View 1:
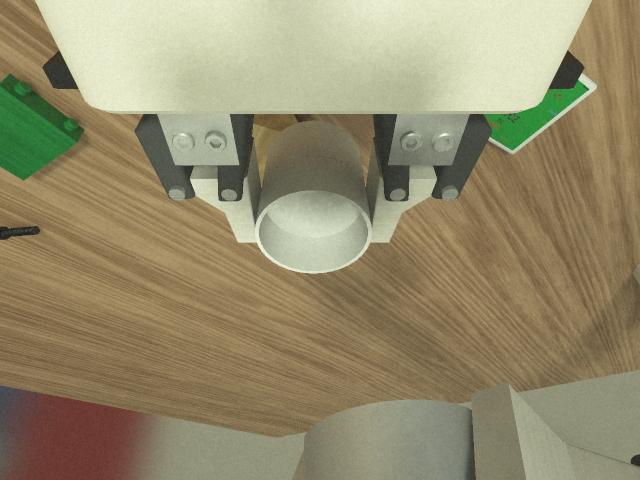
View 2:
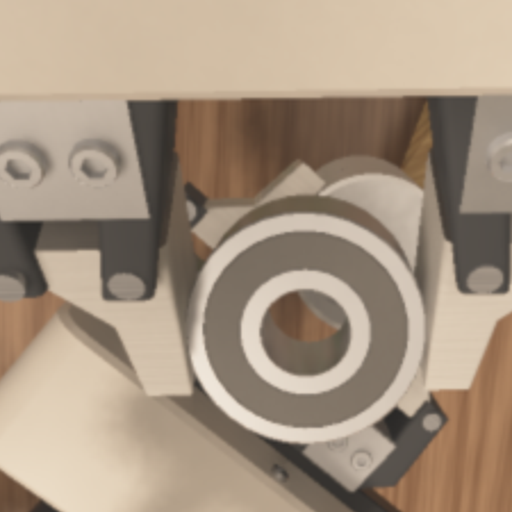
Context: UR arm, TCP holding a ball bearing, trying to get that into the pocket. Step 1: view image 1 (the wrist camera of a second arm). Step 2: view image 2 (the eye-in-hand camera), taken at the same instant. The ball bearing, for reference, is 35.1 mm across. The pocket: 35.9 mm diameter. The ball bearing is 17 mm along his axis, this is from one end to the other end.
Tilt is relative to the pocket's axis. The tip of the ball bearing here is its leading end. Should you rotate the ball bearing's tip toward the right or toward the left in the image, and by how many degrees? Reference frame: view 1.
Toward the right, 2°
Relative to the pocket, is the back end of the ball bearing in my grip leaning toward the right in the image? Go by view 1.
Yes
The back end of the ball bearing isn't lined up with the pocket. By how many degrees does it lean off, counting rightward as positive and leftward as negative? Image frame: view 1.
+2°
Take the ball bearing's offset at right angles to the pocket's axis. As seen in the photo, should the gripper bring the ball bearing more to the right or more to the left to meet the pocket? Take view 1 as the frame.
It should bring it more to the left.
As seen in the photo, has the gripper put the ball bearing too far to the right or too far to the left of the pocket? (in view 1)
It has put it too far to the right.
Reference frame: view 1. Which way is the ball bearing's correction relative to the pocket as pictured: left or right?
Left
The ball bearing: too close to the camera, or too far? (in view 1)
Too close
